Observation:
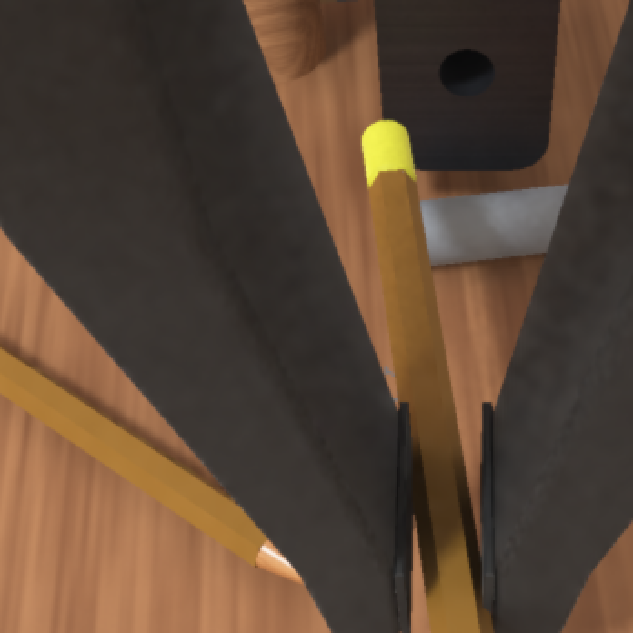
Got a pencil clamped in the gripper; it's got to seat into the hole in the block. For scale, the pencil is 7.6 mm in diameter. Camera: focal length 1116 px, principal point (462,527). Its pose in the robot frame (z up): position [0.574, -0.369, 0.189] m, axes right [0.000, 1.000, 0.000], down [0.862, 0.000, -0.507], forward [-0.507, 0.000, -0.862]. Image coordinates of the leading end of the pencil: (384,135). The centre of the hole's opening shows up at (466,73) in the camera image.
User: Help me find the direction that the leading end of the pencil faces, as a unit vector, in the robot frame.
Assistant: [-0.99, -0.14, 0.00]
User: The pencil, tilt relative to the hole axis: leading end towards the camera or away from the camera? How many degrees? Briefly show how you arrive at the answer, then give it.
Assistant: If it were straight, the pencil would be seen about 40° from end-on
It's seen about 40° from end-on
Its rear end leans 40 - 40 = 0°
Answer: 0°
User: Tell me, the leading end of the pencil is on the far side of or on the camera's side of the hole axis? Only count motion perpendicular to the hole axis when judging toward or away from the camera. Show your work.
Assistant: Leading end at (384,135), hole at (466,73)
Gap along the axis ≈ 16.9 mm
Pushed straight in, it lands at (388,67)
Its miss has a component of 3.1 px towards the camera
Scale that way ≈ 5.08 px/mm
Offset = 3.1 / 5.08 = 0.6 mm
Answer: Camera's side
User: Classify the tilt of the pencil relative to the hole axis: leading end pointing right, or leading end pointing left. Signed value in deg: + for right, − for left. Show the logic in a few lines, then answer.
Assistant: Leading end at (384,135)
50 mm back along its center line: (422,379)
If it were straight, that would be at (372,382)
The difference has a component of 50.7 px right
At about 7.23 px/mm, that's 50.7 / 7.23 = 7.0 mm
Its rear end leans asin(7.0 / 50) = 8° that way, so its leading end points left
Answer: -8
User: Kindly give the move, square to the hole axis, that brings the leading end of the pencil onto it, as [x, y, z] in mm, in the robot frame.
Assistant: [0.0, 13.3, -1.2]
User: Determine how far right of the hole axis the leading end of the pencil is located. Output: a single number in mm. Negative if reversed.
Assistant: -13.3
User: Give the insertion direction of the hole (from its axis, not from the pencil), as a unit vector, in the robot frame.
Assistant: [-1.00, 0.00, 0.00]
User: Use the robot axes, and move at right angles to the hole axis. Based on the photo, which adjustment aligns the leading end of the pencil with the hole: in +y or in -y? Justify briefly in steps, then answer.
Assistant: Move right ≈ 13.3 mm, along [0.00, 1.00, -0.05]
Move away from the camera ≈ 0.6 mm, along [0.00, -0.05, -1.00]
y: 13.3 × 1.0 + 0.6 × -0.05 = 13.3 mm
Answer: +y
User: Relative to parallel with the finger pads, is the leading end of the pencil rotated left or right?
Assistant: Left
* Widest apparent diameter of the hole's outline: 55 px
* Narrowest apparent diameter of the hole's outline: 47 px
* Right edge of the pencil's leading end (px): (401,134)
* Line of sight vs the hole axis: 37°
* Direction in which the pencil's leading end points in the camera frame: [-0.14, -0.85, 0.50]
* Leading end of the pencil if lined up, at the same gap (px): (467,141)
